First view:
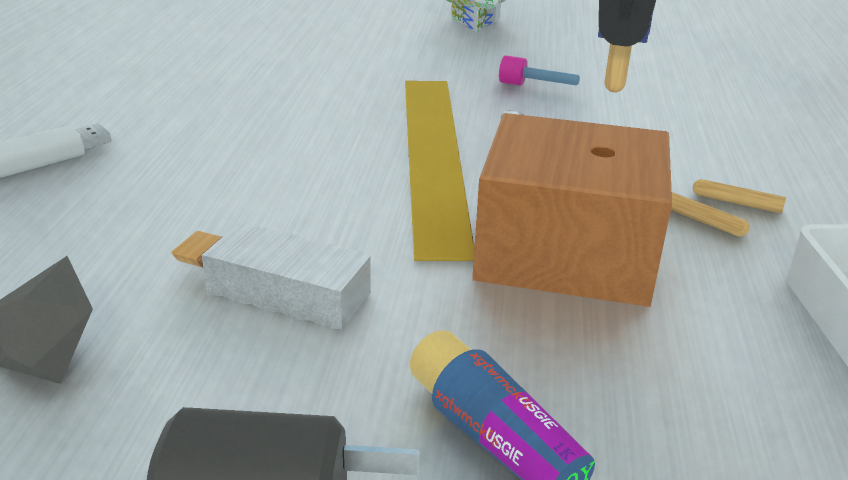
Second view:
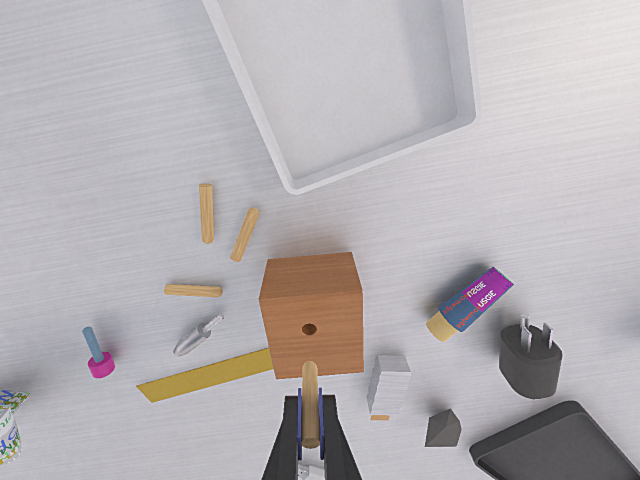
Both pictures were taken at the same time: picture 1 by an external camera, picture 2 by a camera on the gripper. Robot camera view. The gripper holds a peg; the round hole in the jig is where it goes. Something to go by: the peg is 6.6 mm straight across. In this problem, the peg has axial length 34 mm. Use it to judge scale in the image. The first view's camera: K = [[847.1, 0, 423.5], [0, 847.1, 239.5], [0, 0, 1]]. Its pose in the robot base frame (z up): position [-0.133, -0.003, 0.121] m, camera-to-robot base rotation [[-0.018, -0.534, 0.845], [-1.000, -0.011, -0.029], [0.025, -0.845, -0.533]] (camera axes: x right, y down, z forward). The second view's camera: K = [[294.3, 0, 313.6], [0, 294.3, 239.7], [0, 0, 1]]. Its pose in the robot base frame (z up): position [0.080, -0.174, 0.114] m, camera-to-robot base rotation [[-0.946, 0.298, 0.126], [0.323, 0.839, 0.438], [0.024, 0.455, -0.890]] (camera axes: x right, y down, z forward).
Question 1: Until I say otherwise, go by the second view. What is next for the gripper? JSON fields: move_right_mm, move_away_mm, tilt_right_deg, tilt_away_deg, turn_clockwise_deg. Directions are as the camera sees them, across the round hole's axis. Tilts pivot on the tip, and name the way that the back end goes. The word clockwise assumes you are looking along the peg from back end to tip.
{"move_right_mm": 0.0, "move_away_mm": 0.4, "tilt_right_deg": 0, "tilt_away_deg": 0, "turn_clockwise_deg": 0}
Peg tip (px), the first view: (613, 91)
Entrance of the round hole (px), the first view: (603, 151)
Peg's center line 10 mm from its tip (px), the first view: (618, 60)
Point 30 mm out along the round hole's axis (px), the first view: (616, 63)
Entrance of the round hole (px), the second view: (309, 329)
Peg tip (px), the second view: (309, 362)
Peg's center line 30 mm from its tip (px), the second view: (310, 431)
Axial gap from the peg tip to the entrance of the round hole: 20.8 mm
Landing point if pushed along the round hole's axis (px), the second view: (309, 329)
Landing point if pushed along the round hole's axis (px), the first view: (604, 151)
